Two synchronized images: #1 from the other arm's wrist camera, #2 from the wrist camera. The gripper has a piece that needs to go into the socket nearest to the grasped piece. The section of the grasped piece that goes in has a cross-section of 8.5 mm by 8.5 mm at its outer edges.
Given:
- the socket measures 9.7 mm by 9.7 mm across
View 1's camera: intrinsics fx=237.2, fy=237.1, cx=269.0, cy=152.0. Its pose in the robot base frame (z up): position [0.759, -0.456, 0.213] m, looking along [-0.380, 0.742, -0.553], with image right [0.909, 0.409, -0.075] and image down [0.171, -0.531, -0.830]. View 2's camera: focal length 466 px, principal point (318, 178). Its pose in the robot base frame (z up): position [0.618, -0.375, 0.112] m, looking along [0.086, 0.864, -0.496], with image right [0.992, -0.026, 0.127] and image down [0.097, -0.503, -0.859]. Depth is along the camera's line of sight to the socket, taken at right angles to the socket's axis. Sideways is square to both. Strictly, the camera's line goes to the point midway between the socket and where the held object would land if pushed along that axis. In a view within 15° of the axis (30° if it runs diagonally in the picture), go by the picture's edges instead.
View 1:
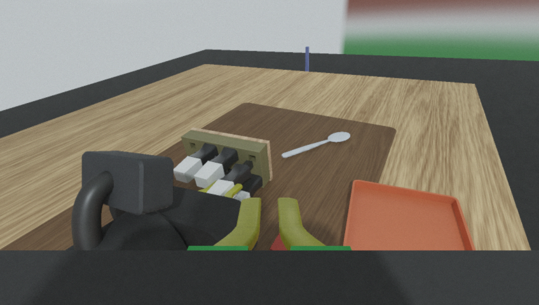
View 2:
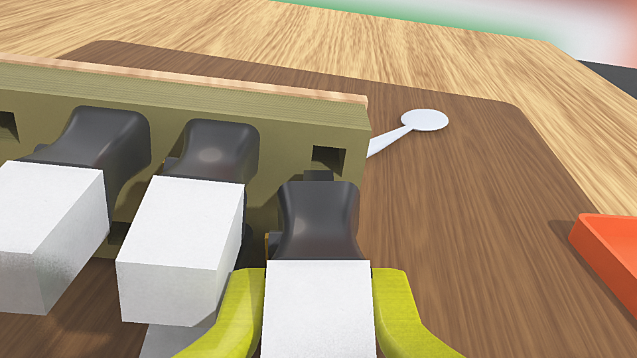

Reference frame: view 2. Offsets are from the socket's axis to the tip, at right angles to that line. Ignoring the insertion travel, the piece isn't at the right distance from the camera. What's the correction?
Bring it closer to the camera.
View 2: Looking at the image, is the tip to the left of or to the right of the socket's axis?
left
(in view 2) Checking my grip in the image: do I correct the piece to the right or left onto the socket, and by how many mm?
Right, 3.0 mm
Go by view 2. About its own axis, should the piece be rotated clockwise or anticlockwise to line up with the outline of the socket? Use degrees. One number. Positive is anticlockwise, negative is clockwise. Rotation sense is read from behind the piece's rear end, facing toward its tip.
-7
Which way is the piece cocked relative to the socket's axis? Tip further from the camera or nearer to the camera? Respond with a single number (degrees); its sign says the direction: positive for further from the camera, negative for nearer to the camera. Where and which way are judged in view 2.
2
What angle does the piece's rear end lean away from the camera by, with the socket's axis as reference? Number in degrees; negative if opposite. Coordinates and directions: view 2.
-2
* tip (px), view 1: (250, 163)
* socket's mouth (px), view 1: (252, 158)
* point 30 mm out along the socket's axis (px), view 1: (239, 173)
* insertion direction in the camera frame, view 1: [0.42, -0.53, 0.74]
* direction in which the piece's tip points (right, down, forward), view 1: [0.44, -0.49, 0.75]
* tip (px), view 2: (318, 182)
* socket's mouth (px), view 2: (327, 161)
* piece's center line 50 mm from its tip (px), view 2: (318, 301)
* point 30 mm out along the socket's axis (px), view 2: (331, 220)
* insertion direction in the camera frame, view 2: [-0.01, -0.50, 0.86]
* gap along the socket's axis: 3.1 mm
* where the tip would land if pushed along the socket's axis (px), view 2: (318, 177)
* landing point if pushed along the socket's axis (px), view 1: (251, 161)
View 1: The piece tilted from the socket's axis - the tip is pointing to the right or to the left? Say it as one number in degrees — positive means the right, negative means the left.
2
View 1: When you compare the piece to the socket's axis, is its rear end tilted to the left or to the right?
left
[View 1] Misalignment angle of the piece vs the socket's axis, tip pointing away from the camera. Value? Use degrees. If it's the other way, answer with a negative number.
1
